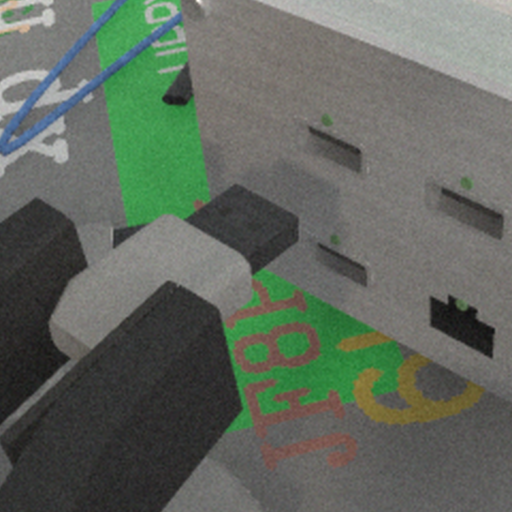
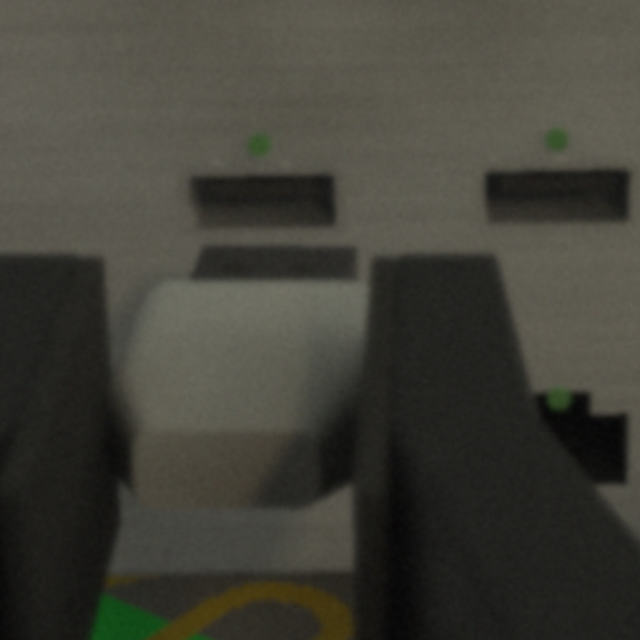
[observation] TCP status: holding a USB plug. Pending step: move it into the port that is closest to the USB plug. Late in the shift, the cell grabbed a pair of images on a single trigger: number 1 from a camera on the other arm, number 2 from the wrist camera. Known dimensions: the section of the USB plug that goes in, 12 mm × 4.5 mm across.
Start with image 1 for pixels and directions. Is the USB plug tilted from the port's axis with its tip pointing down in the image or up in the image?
down

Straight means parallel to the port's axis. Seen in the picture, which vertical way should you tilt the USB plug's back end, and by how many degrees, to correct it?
Down, 3°

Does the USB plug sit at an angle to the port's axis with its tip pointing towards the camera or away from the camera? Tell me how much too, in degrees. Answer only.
away, 3°

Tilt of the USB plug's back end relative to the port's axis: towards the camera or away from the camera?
towards

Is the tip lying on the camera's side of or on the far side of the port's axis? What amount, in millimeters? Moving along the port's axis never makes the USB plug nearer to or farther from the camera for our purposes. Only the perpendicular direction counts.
camera's side, 2.7 mm

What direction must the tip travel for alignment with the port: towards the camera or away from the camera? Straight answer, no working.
away

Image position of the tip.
(267, 210)

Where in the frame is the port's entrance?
(329, 147)

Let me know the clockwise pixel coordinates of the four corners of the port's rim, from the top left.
(297, 120), (361, 149), (362, 174), (300, 145)

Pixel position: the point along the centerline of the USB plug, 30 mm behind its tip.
(110, 328)

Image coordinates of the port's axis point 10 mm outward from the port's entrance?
(286, 181)

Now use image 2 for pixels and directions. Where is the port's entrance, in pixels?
(262, 201)

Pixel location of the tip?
(279, 271)

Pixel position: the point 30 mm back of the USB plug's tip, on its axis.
(236, 432)

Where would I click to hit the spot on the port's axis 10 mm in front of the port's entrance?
(251, 247)

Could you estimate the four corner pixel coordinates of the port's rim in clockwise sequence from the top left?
(188, 176), (334, 173), (336, 227), (191, 229)

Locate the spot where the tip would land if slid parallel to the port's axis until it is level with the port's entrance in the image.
(296, 189)

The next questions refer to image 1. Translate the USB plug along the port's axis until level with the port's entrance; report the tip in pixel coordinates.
(344, 148)

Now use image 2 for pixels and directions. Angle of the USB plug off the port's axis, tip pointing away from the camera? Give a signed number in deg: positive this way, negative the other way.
3

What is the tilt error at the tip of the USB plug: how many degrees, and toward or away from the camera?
3° away from the camera
